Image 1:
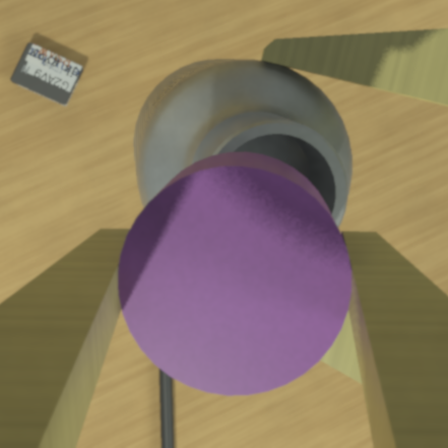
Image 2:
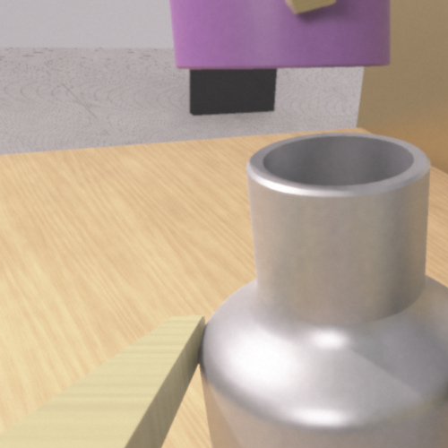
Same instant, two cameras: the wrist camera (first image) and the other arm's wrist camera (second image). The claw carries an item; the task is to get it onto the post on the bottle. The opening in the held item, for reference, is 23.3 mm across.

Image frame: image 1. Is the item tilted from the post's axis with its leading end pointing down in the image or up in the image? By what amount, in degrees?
Down, 2 deg
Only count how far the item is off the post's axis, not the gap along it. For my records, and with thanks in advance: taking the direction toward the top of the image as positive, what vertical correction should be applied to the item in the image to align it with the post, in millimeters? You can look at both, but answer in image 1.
+5 mm
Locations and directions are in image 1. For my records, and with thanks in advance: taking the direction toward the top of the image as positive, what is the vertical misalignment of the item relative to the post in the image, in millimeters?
-5 mm
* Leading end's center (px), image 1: (239, 247)
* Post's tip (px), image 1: (275, 195)
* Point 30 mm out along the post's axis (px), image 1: (330, 245)
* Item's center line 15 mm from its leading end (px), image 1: (235, 275)
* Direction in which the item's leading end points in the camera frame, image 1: [0.02, -0.08, 1.00]
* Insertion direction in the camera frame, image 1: [-0.16, -0.11, 0.98]
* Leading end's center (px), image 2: (284, 67)
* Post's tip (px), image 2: (338, 158)
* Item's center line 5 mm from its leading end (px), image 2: (282, 24)
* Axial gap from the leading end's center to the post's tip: 10 mm
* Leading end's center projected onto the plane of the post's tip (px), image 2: (289, 144)
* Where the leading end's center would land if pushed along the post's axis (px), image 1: (229, 230)
